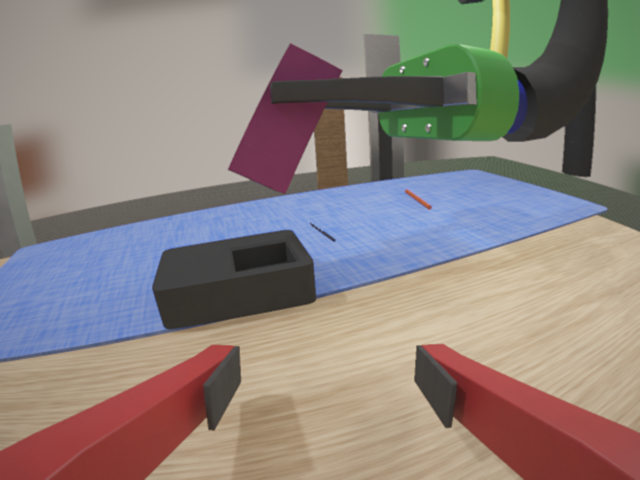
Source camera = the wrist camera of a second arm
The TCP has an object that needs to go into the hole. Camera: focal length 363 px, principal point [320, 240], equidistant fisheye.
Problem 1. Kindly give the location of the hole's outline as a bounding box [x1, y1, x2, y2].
[231, 239, 297, 271]
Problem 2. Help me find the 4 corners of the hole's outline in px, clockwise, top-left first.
[231, 248], [284, 239], [297, 260], [235, 271]
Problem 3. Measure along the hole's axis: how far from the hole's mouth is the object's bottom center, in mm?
42.7 mm
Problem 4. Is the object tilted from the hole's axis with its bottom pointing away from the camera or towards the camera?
Towards
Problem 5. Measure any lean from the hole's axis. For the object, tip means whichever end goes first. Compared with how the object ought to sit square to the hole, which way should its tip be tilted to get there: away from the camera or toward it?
Away from the camera
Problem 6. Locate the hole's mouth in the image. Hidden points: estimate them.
[262, 254]
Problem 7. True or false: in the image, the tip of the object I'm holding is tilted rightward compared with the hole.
False
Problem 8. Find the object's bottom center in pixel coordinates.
[254, 181]
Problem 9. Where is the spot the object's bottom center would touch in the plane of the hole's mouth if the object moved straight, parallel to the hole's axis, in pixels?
[262, 249]
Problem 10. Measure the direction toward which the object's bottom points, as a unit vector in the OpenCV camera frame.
[-0.41, 0.91, 0.05]
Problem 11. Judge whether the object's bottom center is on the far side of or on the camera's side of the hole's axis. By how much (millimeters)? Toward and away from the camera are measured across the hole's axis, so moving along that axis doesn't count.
Far side, 7.7 mm
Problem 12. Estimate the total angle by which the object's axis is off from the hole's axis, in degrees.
33°
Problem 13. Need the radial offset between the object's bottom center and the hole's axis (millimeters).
7.8 mm
